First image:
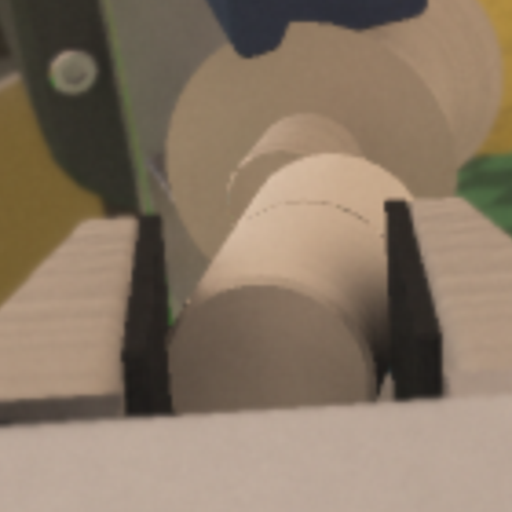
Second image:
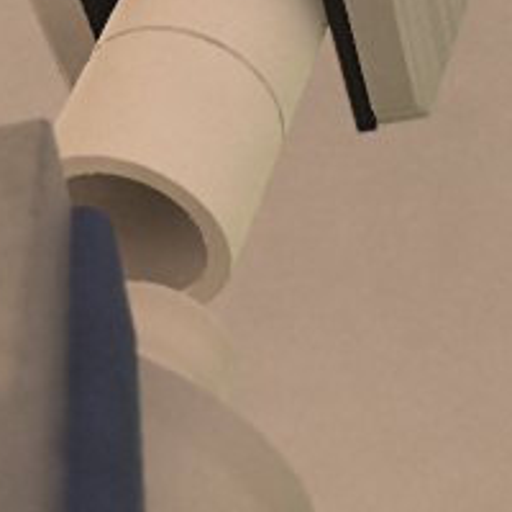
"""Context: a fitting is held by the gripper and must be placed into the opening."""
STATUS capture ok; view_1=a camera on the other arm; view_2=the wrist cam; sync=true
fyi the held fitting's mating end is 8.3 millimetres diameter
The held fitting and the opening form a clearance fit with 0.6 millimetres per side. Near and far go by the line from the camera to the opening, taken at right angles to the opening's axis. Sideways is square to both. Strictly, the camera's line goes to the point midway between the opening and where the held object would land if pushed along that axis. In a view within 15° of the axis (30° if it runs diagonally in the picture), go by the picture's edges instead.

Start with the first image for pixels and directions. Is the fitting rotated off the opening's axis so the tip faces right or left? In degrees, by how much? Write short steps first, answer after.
Tip at (283, 205)
30 mm back along its center line: (361, 95)
If it were straight, that would be at (350, 94)
The difference has a component of 10.1 px right
At about 12.15 px/mm, that's 10.1 / 12.15 = 0.8 mm
Its tail end leans asin(0.8 / 30) = 2° that way, so its tip points left
Final answer: left, 2°
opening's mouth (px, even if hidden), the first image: (335, 243)
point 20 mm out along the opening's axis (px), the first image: (378, 157)
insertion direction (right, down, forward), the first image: [-0.16, 0.36, -0.92]
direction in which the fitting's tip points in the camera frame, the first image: [-0.19, 0.36, -0.91]
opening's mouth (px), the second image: (123, 238)
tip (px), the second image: (161, 334)
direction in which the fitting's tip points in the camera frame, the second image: [0.36, -0.77, 0.52]
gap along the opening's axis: 7.0 mm
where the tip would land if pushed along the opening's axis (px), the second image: (202, 235)
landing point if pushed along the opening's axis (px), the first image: (264, 237)
